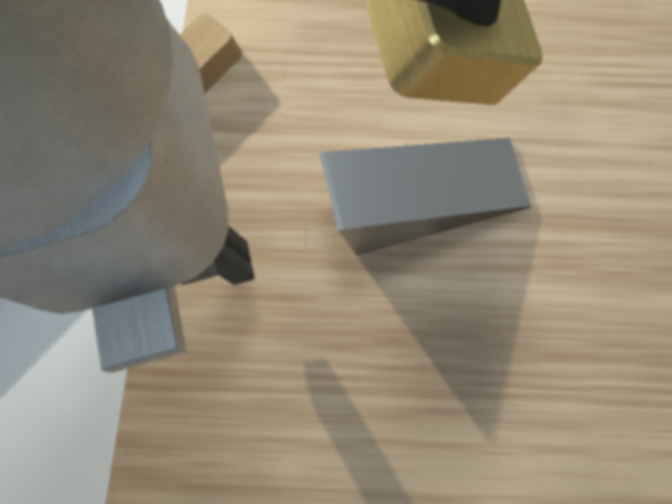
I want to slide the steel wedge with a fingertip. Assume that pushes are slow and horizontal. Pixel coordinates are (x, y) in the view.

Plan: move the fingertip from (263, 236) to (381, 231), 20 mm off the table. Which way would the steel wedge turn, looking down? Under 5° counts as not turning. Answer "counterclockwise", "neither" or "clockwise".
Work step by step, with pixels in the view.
In the view, it goes mostly right.
The center of mass is at (406, 193). Projected to the push's height, it's at (404, 187).
The push's line passes below the center of mass.
Pushing right, below the center of mass, turns it counterclockwise.
Answer: counterclockwise
